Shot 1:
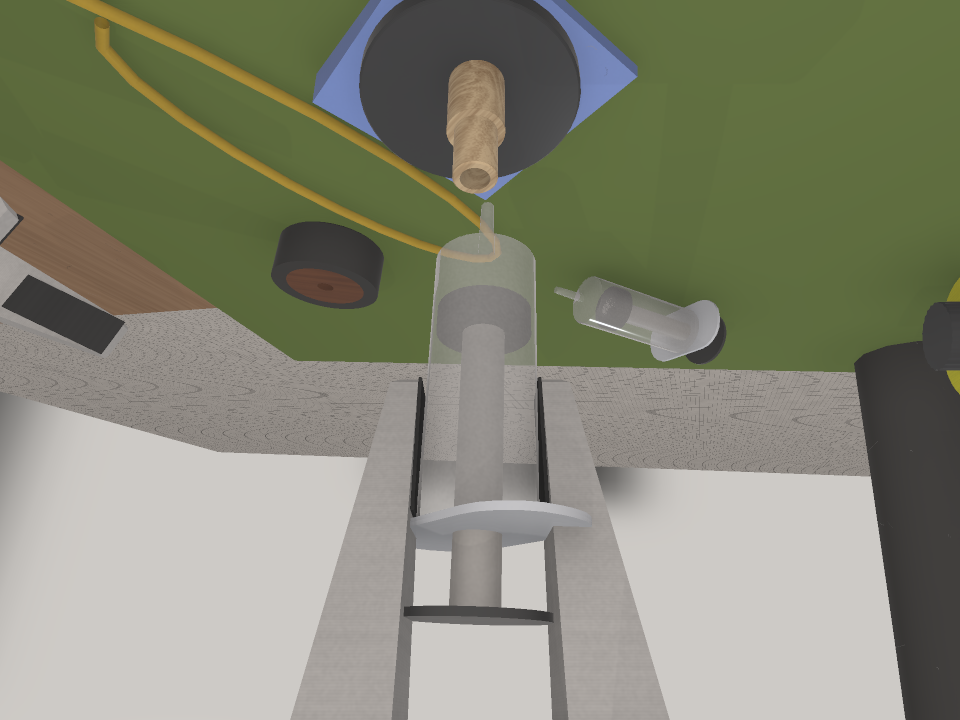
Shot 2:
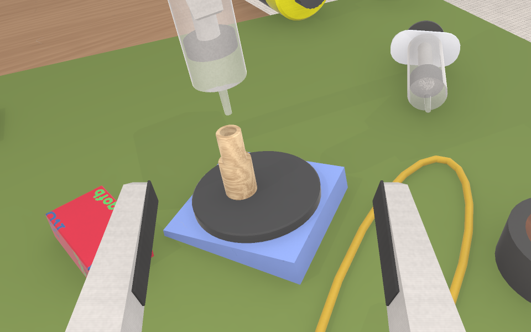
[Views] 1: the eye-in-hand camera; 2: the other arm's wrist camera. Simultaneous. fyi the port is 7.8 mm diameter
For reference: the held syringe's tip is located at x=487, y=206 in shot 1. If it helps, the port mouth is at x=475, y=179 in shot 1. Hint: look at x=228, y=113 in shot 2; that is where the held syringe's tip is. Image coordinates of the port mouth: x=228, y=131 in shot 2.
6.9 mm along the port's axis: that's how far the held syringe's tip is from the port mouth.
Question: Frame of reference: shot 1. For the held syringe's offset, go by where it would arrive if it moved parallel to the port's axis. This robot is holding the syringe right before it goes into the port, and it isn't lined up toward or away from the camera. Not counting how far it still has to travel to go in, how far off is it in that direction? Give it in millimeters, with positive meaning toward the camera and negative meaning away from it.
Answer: -2.1 mm
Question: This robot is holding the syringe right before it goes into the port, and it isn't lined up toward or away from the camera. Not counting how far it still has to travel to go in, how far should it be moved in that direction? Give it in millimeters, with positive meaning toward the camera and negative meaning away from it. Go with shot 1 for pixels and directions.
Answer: +2.1 mm
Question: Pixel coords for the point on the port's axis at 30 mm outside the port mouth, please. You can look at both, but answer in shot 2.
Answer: x=214, y=70
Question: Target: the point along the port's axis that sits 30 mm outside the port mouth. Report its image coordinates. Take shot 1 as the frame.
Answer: x=473, y=279
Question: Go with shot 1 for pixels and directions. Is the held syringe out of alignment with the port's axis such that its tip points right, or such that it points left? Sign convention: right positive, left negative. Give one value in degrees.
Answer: +1
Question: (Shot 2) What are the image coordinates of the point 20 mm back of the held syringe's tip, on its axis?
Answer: x=218, y=73
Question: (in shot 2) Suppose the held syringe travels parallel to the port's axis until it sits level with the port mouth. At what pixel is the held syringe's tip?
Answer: x=231, y=126
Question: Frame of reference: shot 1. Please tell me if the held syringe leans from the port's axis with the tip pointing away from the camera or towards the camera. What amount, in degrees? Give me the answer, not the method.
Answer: 1° away
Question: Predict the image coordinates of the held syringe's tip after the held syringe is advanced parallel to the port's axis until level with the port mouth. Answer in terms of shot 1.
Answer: x=487, y=185
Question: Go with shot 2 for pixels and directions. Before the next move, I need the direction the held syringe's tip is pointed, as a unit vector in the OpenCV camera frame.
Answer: [0.17, 0.77, 0.61]
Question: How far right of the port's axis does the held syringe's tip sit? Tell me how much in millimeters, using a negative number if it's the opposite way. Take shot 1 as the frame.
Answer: +3.3
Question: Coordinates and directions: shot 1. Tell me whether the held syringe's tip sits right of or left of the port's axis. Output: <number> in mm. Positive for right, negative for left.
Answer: +3.3
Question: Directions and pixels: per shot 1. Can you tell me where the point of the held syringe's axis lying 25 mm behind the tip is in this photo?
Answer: x=485, y=289
